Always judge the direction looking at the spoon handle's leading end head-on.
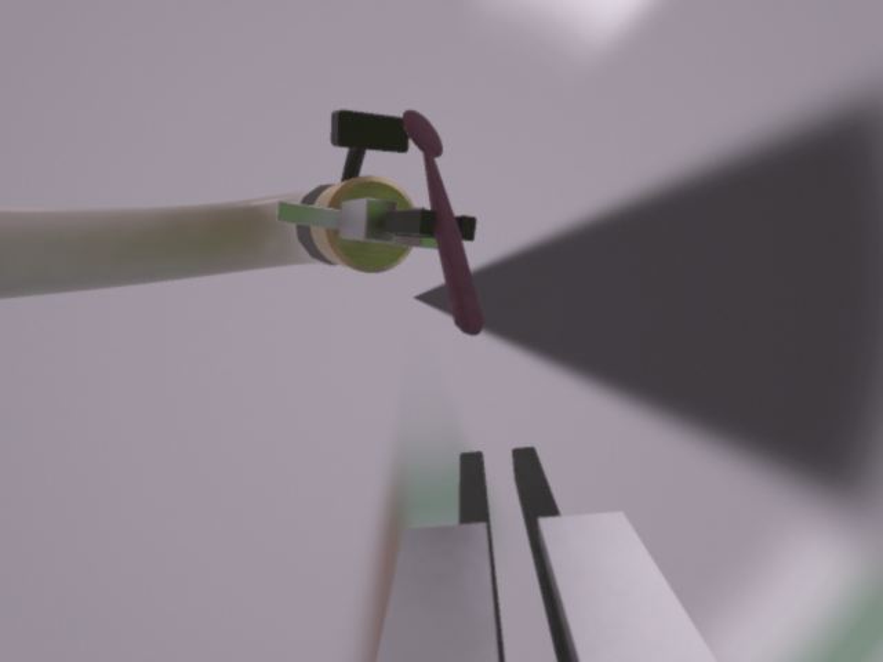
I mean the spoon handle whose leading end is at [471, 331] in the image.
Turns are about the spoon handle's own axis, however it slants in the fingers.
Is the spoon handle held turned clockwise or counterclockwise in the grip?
Clockwise
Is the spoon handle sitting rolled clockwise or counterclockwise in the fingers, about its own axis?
Clockwise
